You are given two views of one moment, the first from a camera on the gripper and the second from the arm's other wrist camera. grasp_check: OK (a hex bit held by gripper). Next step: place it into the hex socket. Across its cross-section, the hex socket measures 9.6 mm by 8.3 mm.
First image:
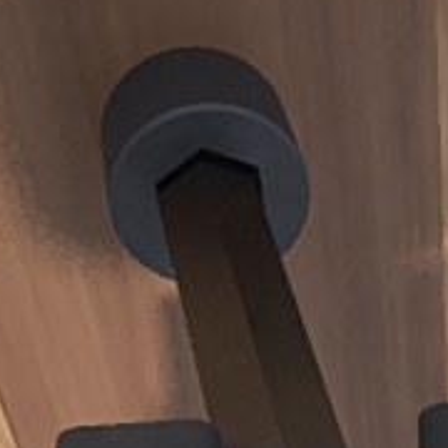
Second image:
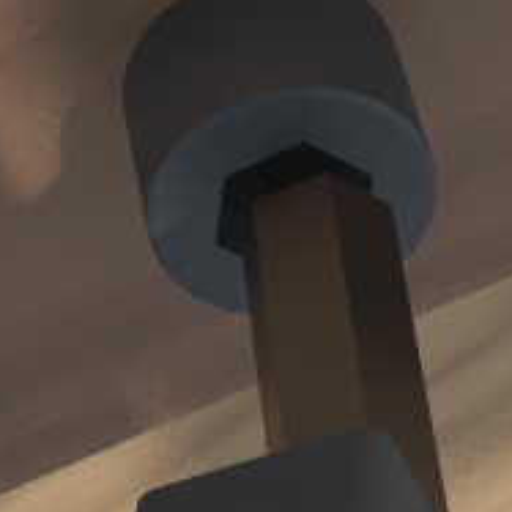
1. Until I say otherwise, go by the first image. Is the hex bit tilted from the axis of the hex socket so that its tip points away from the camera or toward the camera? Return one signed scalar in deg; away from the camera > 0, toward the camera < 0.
-5
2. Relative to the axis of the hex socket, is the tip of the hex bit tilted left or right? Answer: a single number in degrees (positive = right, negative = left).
-1
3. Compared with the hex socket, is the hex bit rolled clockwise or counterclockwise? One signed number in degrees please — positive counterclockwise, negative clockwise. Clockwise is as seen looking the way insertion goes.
0
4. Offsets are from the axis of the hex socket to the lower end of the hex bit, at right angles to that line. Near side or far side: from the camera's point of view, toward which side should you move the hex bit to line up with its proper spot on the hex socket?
Far side
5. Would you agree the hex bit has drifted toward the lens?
Yes
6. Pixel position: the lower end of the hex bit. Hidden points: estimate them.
(208,206)
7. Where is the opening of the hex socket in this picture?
(212,202)
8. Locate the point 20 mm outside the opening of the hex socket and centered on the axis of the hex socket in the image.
(247,344)
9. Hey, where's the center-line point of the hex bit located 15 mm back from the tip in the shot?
(242,325)
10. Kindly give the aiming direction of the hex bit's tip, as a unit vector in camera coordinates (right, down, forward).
[-0.27, -0.71, 0.65]
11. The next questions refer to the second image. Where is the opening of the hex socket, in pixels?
(294,210)
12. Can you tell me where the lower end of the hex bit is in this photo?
(315,226)
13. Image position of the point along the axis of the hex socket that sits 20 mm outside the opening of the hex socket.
(360,463)
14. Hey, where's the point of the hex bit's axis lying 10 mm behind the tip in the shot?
(336,357)
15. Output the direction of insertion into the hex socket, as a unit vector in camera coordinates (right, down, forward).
[-0.17, -0.66, 0.73]
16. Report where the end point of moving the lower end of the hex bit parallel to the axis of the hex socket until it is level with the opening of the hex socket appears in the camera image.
(308,197)
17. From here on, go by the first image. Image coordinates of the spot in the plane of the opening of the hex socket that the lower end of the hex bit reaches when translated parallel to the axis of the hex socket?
(204,191)
